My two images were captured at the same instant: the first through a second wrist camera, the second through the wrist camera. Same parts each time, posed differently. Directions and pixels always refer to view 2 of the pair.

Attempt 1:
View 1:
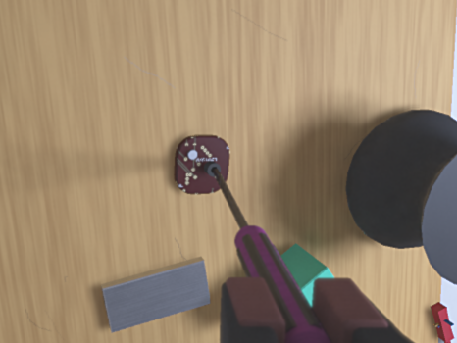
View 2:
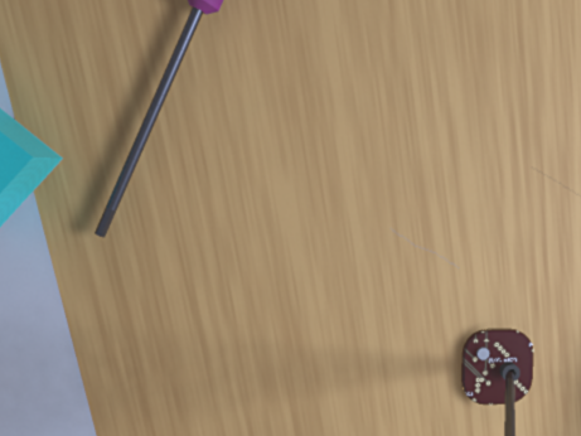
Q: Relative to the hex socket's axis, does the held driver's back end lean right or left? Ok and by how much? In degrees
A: left, 15°
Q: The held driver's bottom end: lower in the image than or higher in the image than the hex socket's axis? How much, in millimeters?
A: higher, 2.1 mm

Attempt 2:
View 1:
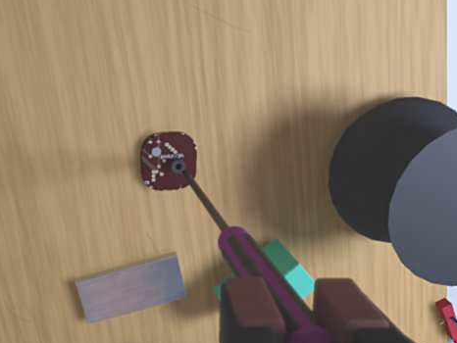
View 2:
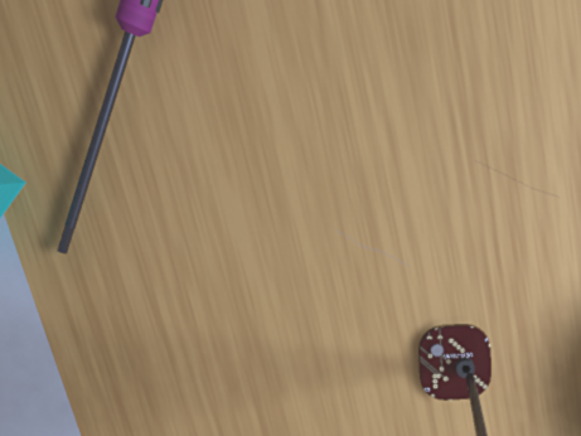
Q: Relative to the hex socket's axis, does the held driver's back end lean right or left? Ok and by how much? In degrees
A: left, 1°
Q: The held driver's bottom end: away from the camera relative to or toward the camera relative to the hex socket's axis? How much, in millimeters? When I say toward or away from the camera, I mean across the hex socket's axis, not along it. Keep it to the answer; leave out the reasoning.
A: toward, 0.1 mm
